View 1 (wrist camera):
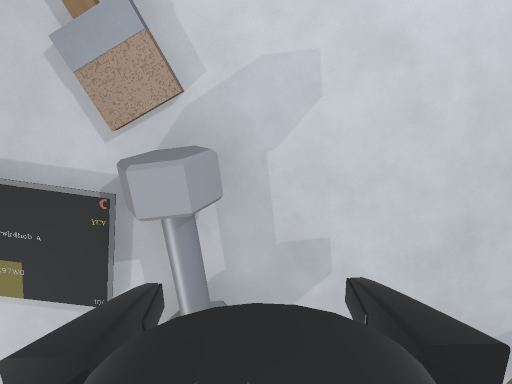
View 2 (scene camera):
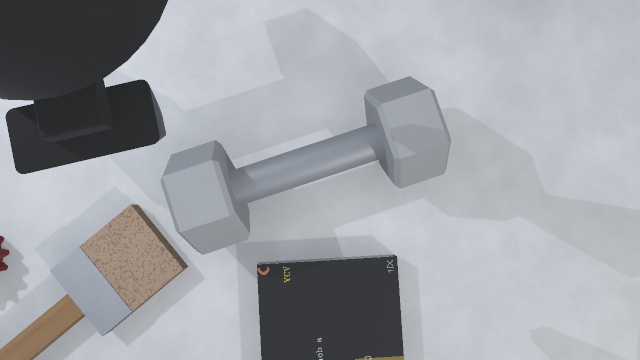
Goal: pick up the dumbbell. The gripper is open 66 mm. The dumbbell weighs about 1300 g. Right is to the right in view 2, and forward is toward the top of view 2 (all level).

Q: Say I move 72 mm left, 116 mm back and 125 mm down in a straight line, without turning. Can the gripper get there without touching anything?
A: Yes.
